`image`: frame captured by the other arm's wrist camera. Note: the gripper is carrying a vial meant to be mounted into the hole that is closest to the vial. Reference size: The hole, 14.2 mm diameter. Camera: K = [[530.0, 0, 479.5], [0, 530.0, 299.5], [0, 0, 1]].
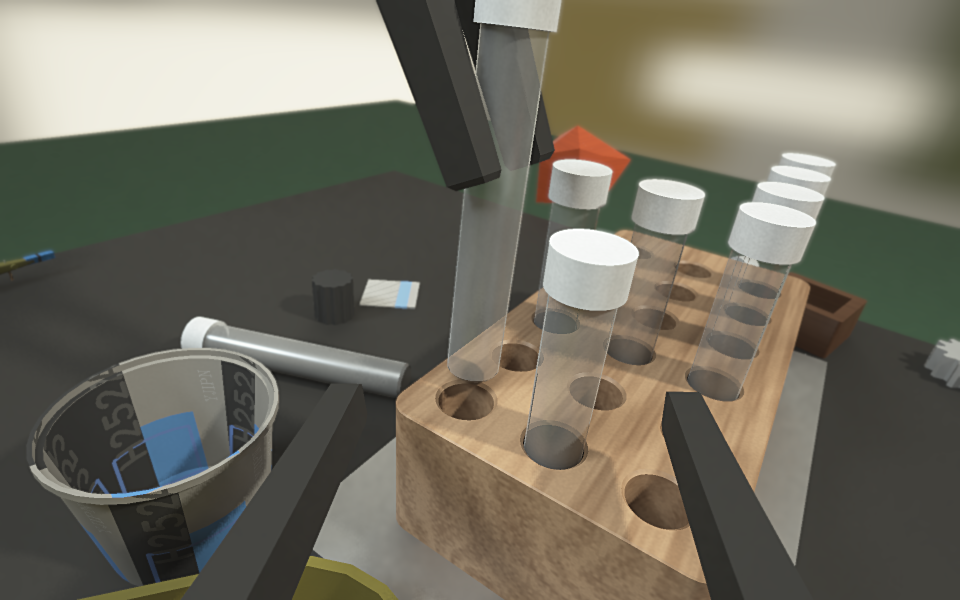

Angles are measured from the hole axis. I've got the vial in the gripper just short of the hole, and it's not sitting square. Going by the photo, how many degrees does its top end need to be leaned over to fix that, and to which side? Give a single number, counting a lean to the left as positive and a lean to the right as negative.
2°

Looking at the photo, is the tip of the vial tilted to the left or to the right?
To the left.

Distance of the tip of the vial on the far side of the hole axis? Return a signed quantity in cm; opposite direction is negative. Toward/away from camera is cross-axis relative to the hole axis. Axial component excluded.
+0.8

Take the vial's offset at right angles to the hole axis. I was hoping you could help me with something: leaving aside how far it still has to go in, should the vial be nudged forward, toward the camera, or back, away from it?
forward

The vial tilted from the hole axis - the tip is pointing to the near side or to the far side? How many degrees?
near side, 3°

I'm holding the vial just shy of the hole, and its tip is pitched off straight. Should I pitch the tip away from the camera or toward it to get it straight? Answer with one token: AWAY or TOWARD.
AWAY
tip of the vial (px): (472, 368)
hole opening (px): (466, 398)
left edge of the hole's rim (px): (438, 396)
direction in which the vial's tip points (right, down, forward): [-0.11, 0.89, 0.45]
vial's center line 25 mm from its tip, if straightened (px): (480, 285)
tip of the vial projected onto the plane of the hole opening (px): (471, 378)
